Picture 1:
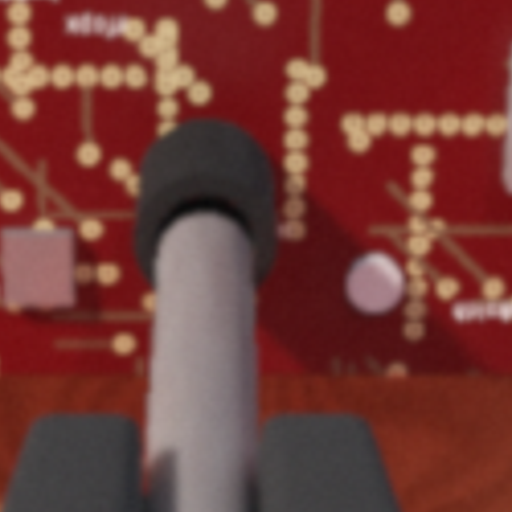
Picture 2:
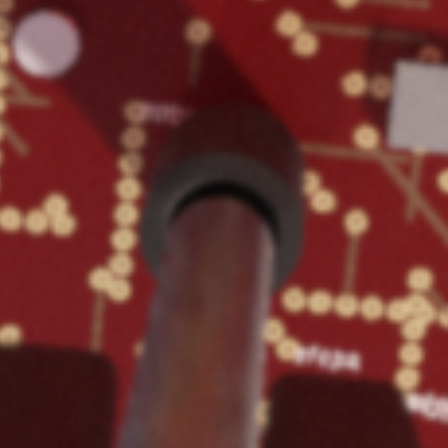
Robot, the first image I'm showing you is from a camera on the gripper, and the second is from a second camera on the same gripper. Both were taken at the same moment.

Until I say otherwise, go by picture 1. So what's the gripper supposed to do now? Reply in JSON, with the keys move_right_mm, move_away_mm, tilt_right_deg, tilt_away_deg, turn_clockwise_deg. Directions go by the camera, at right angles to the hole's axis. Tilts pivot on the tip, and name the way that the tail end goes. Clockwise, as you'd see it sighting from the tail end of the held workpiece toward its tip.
{"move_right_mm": 0.0, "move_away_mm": 0.0, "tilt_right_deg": 0, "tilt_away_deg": 0, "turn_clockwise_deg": 0}

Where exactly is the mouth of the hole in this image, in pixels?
(205, 243)

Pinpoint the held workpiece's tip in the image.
(205, 258)

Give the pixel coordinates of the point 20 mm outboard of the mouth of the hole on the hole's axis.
(205, 356)

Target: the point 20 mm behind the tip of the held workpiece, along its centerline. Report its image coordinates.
(203, 375)

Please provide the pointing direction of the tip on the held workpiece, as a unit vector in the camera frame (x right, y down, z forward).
[0.01, -0.50, 0.86]

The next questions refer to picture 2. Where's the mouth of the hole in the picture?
(221, 233)

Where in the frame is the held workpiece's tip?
(218, 249)

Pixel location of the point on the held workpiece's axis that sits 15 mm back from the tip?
(204, 338)

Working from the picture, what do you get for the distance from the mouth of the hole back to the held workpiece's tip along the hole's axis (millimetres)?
3.1 mm

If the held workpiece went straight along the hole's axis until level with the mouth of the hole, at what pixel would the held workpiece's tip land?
(221, 233)

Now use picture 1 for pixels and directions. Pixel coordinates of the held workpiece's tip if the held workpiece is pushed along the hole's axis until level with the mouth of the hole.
(205, 242)
